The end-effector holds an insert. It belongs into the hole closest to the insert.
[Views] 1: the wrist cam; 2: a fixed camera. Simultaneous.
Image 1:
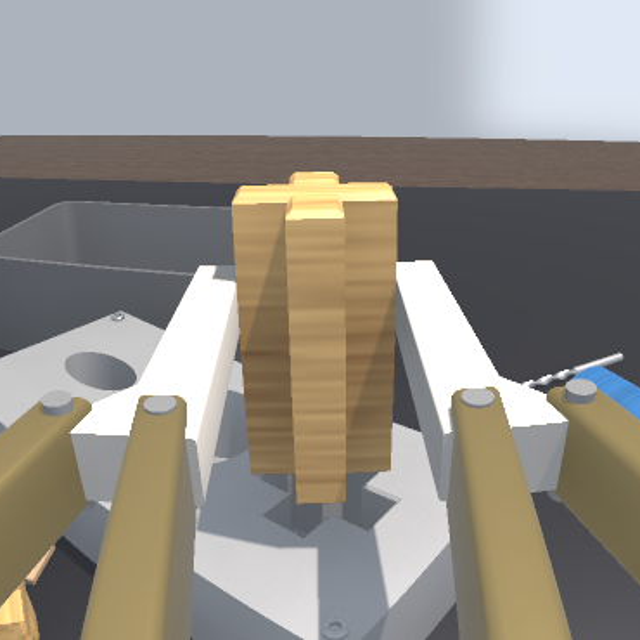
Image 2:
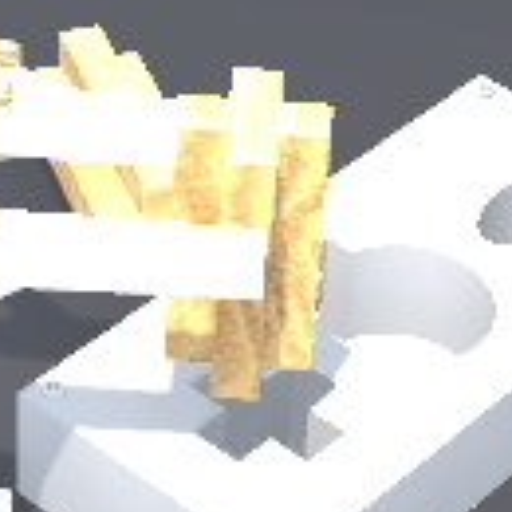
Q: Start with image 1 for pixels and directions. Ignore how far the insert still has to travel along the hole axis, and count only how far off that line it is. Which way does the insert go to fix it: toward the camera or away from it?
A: Away from the camera, 7.7 mm.
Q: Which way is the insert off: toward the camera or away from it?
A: Toward the camera, 7.7 mm.
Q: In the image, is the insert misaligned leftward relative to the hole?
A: Yes
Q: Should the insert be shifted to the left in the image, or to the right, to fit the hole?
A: It should be shifted to the right.
